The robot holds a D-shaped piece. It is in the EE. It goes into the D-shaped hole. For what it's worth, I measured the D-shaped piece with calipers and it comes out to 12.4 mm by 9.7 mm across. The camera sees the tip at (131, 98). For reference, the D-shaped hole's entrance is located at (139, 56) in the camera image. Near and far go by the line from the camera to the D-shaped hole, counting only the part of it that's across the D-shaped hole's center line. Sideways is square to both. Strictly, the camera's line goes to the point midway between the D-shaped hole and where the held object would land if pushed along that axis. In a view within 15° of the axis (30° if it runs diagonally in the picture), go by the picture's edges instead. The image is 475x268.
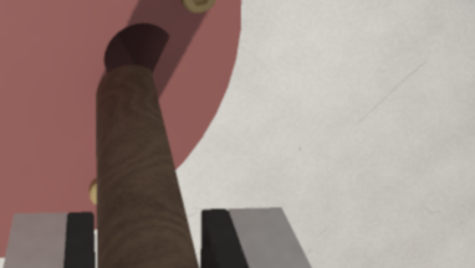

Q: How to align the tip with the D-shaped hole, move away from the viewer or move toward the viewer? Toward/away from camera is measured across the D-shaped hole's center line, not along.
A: toward

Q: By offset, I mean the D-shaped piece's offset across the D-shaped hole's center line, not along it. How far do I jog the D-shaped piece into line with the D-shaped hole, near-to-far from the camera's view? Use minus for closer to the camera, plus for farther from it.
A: -5.2 mm

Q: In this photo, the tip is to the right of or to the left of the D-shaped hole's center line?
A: left

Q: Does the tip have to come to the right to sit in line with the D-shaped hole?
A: yes

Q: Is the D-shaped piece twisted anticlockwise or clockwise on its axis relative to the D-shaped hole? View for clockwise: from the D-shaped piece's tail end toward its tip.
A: anticlockwise

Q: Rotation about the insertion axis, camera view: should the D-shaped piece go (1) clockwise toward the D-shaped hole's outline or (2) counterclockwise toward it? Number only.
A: 1

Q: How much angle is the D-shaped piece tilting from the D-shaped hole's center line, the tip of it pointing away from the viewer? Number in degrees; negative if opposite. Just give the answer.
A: +12

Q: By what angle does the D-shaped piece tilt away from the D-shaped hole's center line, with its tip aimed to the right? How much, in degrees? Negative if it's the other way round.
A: +7

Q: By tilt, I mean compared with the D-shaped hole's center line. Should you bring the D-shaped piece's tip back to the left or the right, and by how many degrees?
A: The left, 7°
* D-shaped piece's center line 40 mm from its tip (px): (150, 235)
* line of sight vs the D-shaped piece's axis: 23°
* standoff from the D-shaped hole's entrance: 2.6 mm
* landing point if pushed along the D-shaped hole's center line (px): (127, 91)
